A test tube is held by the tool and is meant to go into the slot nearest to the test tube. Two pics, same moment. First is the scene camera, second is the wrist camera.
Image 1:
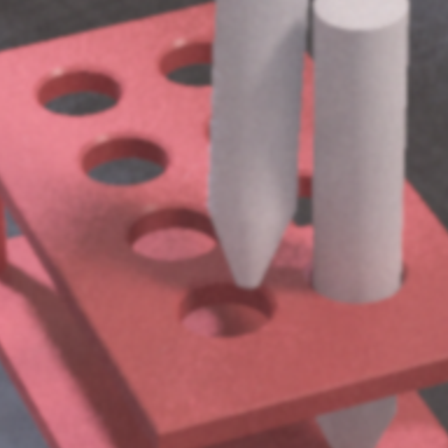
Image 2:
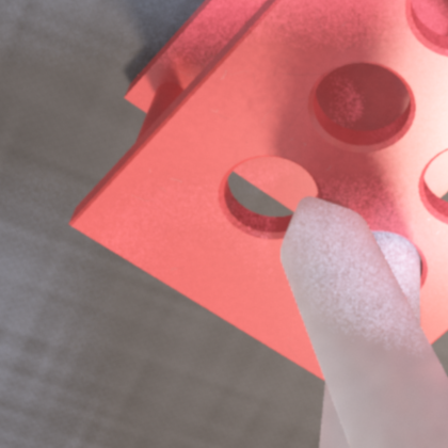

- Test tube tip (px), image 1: [247, 283]
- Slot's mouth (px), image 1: [225, 306]
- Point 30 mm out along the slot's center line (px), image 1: [221, 121]
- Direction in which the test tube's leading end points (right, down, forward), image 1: [-0.02, 0.91, 0.42]
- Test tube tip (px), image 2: [308, 205]
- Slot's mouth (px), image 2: [270, 198]
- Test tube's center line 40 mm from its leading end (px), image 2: [389, 387]
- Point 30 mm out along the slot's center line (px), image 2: [241, 351]
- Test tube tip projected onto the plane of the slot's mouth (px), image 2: [308, 203]
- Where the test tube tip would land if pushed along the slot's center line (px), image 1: [247, 287]
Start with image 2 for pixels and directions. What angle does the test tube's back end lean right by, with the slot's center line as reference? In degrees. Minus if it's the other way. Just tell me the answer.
16
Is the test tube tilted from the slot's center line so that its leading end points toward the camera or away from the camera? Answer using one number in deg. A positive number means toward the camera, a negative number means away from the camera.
-8
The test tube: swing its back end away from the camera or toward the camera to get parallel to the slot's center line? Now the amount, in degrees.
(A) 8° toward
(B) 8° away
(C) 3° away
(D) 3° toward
B
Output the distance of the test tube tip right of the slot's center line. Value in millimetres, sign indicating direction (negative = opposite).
5.3
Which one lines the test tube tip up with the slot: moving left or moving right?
Left
